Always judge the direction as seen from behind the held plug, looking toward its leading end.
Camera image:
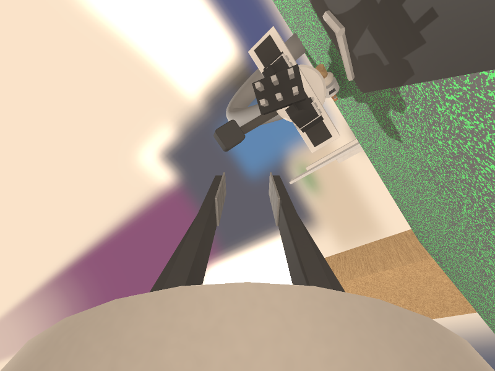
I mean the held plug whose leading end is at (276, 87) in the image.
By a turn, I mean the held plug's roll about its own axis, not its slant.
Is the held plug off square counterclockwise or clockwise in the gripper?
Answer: counterclockwise
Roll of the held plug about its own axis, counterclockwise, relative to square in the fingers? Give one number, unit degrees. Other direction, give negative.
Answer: 17
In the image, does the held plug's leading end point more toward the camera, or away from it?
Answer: toward
